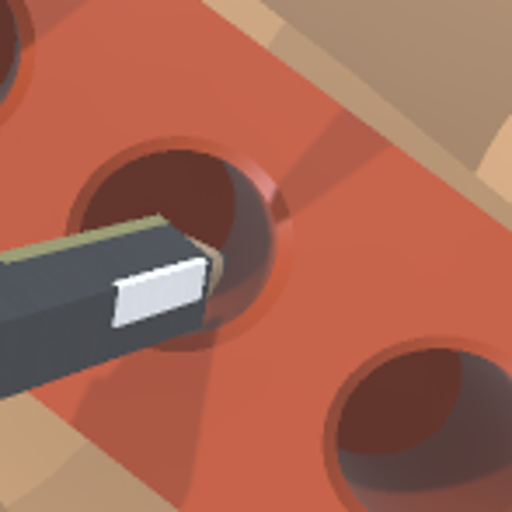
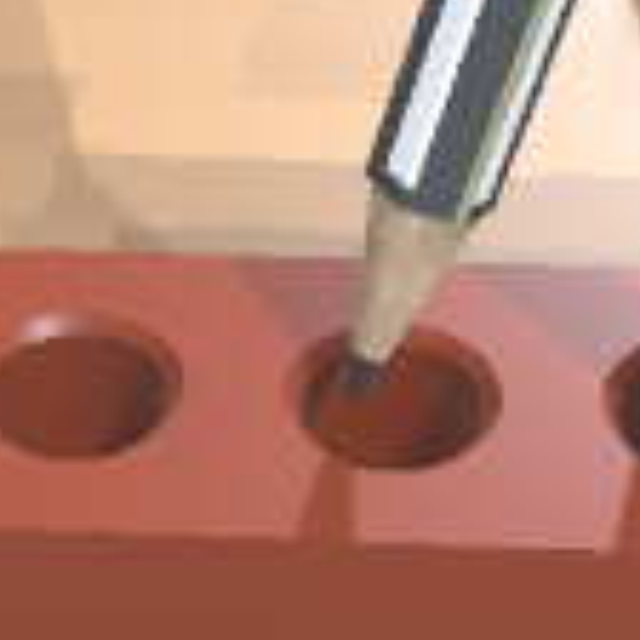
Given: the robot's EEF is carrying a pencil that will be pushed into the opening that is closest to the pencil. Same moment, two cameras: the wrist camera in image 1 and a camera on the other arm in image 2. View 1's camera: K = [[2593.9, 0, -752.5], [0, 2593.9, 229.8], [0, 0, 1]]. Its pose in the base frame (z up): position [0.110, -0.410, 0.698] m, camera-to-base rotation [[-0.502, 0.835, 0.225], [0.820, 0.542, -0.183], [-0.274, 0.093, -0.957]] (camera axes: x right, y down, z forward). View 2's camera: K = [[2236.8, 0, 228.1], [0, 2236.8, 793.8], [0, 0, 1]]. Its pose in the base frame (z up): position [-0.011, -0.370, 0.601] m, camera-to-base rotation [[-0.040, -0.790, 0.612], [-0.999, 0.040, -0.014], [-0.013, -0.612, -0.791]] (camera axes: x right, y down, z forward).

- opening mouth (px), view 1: (178, 244)
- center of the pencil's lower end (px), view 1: (221, 260)
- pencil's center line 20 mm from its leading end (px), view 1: (140, 284)
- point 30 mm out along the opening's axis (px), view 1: (208, 287)
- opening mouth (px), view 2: (392, 395)
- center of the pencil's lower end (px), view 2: (351, 400)
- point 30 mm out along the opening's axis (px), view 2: (412, 63)
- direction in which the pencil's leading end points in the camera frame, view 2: [-0.28, 0.73, 0.62]
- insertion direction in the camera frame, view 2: [0.01, 0.61, 0.79]
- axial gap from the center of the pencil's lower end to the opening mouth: 0.3 mm
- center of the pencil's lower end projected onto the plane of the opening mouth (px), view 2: (350, 403)
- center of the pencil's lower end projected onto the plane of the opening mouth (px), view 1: (220, 259)
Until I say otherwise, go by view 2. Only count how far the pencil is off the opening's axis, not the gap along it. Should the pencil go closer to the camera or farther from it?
Farther
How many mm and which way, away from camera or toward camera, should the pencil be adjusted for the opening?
1.1 mm away from the camera.
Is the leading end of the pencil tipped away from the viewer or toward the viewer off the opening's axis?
toward
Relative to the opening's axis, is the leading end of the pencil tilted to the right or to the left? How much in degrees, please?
left, 16.1°
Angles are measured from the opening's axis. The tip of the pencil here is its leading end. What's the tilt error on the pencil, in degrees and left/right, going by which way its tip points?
16.1° left
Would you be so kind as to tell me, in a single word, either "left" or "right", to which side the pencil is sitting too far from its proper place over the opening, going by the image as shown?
left
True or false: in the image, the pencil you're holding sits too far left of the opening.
True
